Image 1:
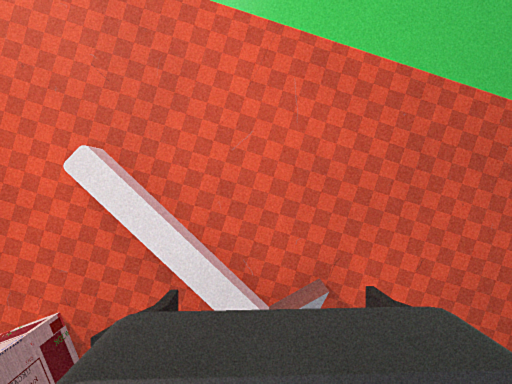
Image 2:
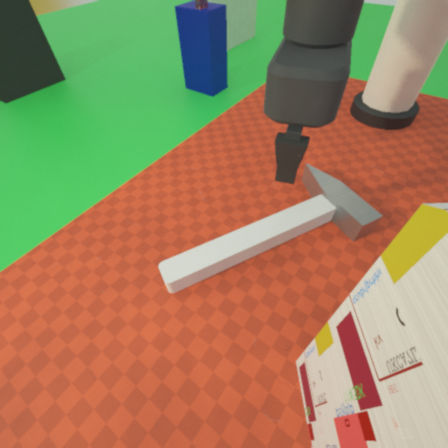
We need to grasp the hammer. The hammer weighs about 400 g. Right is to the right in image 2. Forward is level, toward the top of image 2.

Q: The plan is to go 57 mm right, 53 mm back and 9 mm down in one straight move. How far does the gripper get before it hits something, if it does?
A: All the way
